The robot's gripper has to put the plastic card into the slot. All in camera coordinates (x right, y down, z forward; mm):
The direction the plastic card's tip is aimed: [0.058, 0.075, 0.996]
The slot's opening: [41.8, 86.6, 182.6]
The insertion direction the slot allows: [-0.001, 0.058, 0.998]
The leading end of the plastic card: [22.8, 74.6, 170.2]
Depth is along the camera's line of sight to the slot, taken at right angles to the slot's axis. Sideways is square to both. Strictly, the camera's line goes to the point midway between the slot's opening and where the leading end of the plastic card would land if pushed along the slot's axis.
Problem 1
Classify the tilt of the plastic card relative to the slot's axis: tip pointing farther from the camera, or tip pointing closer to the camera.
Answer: farther

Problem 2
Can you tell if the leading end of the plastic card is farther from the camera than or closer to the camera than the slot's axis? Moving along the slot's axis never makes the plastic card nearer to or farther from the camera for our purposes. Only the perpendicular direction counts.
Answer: closer

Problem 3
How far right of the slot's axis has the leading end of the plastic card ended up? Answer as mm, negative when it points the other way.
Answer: -12.5

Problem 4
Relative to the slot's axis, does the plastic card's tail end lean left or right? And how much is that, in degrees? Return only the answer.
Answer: left, 3°
